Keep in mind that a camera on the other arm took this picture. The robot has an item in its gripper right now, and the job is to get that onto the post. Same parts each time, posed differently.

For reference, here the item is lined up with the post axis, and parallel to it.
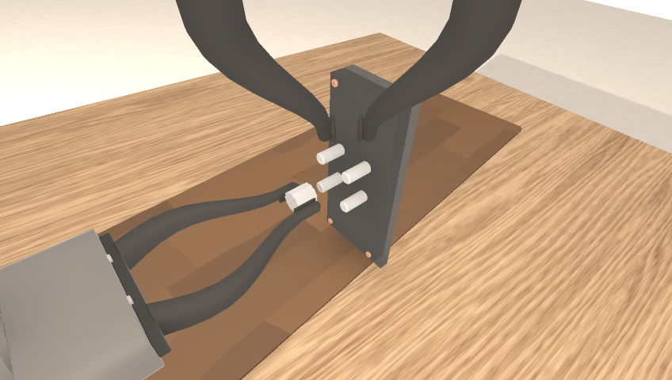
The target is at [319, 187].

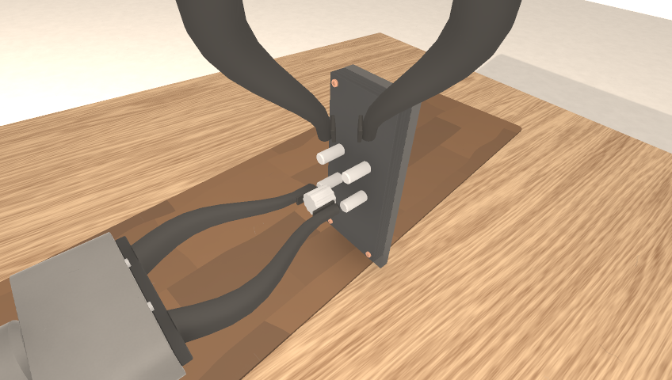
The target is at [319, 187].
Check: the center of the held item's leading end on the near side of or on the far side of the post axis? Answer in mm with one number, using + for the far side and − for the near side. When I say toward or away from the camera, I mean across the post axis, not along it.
-11.1
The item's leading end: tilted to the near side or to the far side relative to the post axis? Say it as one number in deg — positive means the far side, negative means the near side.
-1

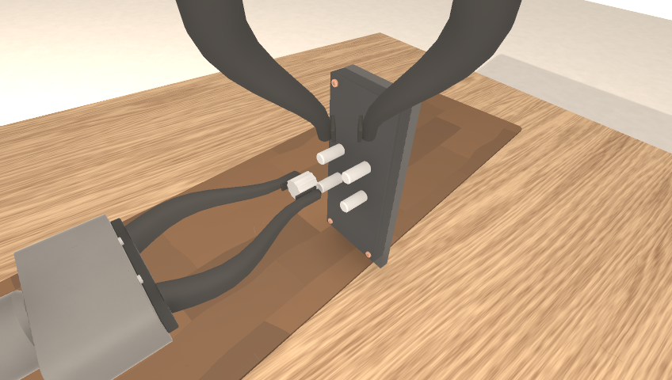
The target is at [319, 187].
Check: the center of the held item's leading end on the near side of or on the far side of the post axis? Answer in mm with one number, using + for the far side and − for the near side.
+6.0
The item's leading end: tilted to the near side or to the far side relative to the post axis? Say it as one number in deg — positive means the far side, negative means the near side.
0

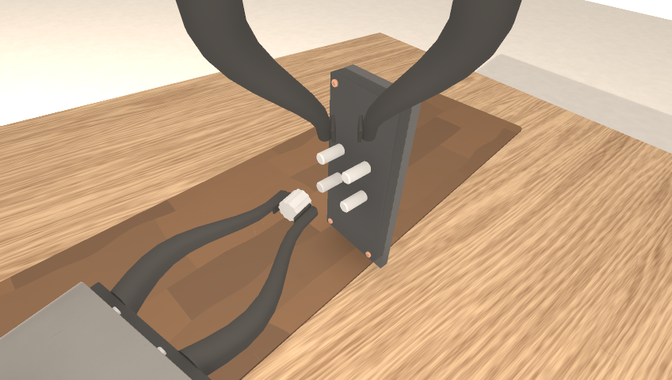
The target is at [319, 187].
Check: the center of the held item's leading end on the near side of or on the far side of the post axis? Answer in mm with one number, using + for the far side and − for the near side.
+0.9
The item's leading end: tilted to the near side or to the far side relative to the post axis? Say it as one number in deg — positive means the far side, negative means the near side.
+11

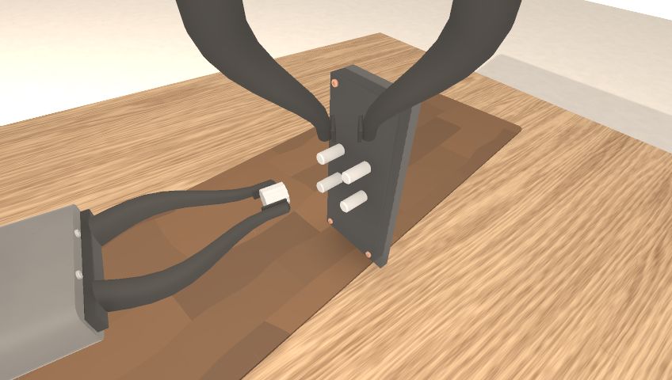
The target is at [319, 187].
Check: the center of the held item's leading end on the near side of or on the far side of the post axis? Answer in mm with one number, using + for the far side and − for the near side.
+5.9
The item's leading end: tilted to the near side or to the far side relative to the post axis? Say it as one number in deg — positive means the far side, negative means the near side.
-10

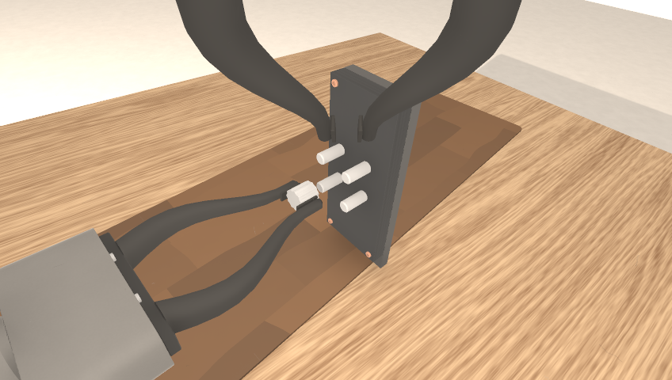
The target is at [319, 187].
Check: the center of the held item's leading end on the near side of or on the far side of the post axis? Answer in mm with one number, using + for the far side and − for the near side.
+0.9
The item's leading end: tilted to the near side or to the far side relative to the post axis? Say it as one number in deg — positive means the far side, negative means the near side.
+4

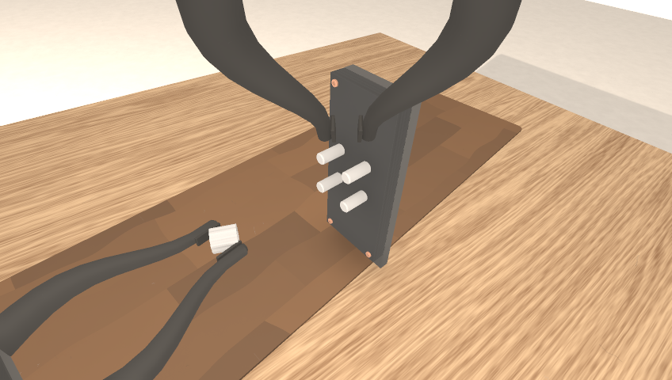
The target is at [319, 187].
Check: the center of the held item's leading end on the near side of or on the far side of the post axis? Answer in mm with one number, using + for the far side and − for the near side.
+3.4
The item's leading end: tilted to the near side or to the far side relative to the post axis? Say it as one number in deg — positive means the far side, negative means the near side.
-18

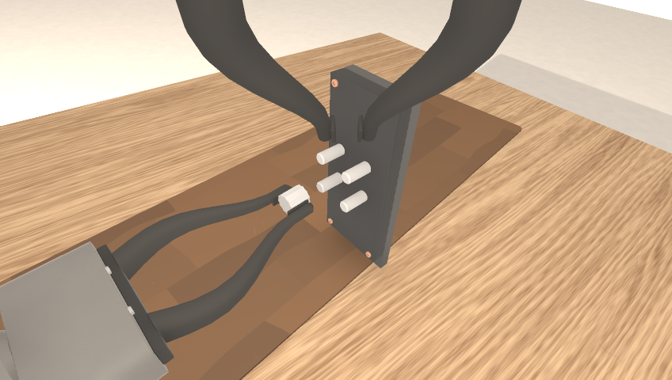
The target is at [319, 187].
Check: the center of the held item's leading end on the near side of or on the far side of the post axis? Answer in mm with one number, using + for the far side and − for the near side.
+6.9
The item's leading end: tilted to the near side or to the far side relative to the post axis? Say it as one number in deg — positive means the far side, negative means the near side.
0
